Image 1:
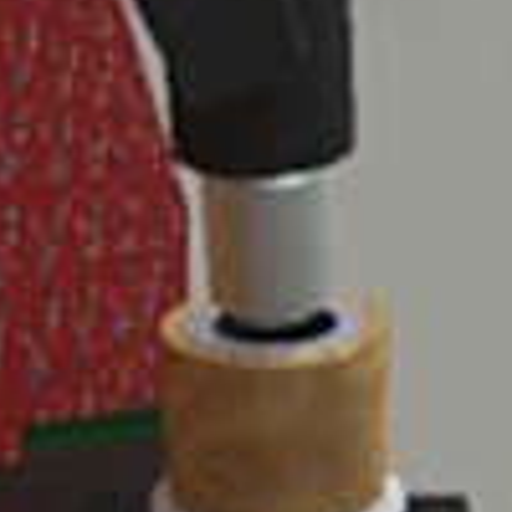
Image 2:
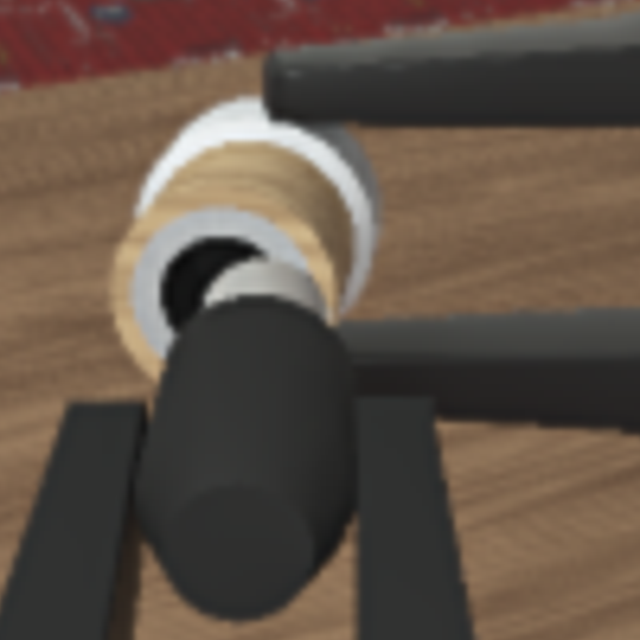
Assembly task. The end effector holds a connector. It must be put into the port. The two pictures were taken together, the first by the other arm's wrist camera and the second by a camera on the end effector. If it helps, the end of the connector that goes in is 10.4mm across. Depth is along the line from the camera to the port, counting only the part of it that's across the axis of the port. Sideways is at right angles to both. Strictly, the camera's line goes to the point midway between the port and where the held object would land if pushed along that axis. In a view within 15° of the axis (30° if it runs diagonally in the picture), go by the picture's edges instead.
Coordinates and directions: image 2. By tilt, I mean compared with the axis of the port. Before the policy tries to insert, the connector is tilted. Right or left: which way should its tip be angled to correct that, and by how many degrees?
Right, 6 degrees
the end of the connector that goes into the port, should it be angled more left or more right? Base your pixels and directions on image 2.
right
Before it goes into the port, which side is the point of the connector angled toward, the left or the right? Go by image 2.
It's angled toward the left.
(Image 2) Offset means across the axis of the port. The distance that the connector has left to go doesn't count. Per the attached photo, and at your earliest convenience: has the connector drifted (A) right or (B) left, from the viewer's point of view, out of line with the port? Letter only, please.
A
